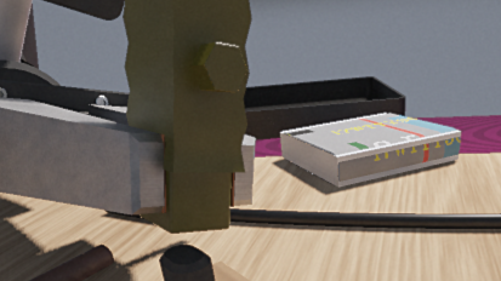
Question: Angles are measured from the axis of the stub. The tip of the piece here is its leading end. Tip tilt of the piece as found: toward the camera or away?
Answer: As found, the tip is tilted 8° toward the camera.
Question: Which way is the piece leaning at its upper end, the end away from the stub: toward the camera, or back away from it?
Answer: Back away from it
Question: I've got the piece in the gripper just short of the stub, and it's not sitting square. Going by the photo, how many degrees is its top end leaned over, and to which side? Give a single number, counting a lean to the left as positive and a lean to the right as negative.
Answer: -12°
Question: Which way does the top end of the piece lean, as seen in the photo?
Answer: Right
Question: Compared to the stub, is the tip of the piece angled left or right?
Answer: Left.
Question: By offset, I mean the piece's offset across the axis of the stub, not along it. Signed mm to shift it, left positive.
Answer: 1.6 mm
